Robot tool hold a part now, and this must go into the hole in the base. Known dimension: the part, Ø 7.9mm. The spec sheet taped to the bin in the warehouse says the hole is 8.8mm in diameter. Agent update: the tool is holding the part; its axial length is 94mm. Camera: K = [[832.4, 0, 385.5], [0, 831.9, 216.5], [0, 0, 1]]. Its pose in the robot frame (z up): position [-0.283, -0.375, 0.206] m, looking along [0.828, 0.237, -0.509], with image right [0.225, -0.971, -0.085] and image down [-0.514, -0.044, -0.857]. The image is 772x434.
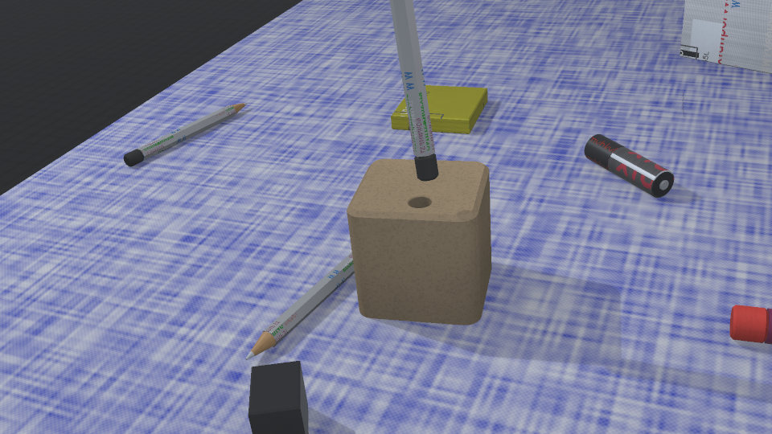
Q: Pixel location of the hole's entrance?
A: [420, 201]
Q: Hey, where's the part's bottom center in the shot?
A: [428, 178]
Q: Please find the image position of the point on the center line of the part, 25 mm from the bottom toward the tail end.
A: [418, 111]
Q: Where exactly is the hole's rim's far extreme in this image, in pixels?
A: [419, 196]
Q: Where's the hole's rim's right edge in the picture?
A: [431, 200]
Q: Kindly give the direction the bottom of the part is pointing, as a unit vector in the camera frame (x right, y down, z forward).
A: [0.16, 0.94, 0.30]
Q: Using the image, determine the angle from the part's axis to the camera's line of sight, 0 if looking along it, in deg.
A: 75
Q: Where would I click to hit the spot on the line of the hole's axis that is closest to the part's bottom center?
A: [417, 172]
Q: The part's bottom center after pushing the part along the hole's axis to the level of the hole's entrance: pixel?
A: [430, 208]
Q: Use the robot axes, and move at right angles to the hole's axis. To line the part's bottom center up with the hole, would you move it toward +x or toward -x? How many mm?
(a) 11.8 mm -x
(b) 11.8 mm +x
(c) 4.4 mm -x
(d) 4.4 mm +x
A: d
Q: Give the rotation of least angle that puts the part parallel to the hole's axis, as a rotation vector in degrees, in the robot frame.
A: [7, -11, 0]
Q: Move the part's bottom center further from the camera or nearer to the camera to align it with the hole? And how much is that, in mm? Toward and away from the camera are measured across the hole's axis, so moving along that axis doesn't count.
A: 5.3 mm further
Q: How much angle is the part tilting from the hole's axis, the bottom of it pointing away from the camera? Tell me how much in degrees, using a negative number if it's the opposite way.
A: -13
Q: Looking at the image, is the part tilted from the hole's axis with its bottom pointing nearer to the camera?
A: yes
